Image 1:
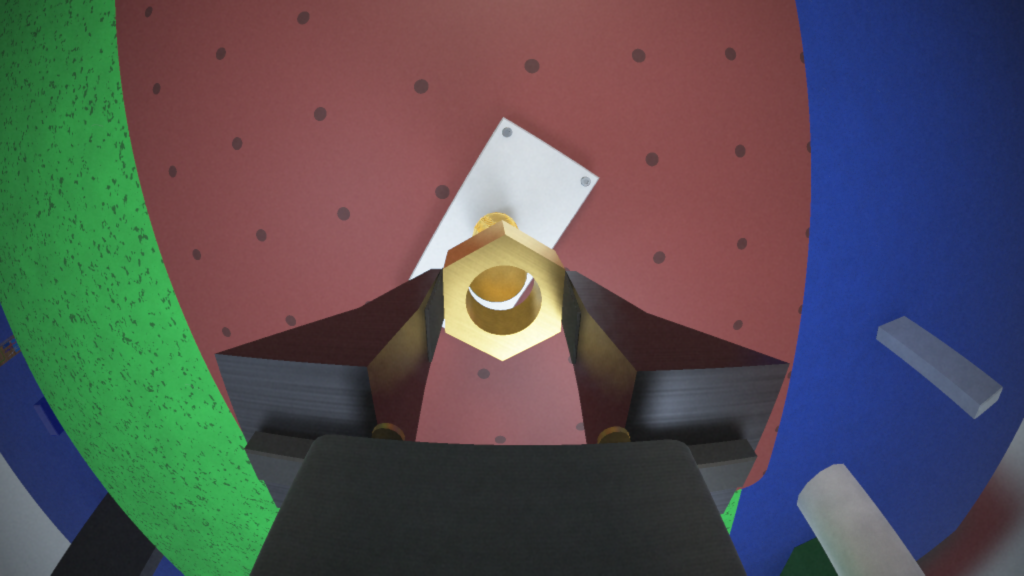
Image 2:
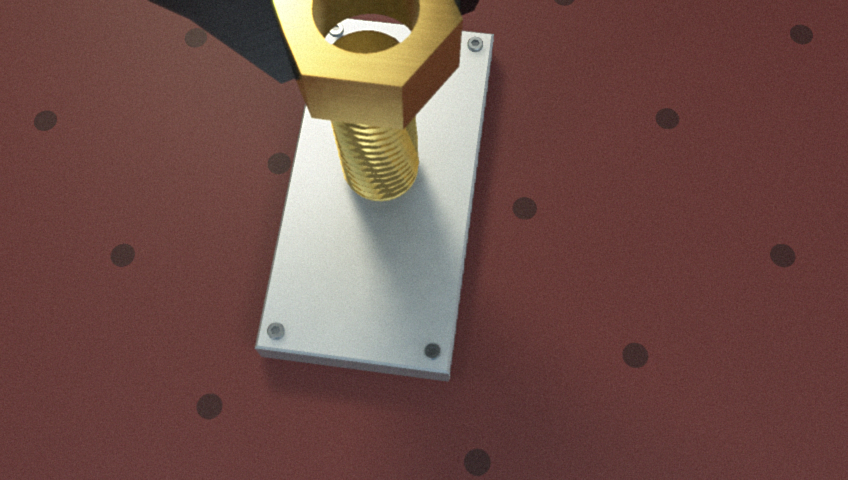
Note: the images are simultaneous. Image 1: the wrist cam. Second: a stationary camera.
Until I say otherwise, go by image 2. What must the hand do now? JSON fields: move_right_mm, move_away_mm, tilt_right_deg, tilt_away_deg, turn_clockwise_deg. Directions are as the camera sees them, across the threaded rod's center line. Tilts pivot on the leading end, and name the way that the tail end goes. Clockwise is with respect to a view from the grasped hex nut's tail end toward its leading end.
{"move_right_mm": -1.6, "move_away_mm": -0.5, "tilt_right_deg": -2, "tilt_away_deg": -1, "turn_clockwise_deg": 0}
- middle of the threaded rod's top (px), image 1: (496, 275)
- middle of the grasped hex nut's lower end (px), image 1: (501, 279)
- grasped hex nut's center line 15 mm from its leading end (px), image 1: (503, 295)
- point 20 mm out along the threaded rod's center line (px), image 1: (496, 296)
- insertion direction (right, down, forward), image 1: [-0.04, -0.38, 0.93]
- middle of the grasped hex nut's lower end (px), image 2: (370, 56)
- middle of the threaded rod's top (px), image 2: (365, 67)
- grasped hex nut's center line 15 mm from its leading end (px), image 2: (366, 20)
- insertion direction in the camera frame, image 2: [0.02, 0.35, 0.94]
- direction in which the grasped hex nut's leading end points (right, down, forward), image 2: [0.00, 0.36, 0.93]
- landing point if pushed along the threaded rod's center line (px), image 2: (371, 65)
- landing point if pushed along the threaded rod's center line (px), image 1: (500, 275)
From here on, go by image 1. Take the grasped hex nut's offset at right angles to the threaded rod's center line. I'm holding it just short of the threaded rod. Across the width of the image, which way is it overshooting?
To the right.
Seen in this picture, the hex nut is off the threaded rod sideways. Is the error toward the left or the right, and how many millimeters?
Toward the right, 1.6 mm
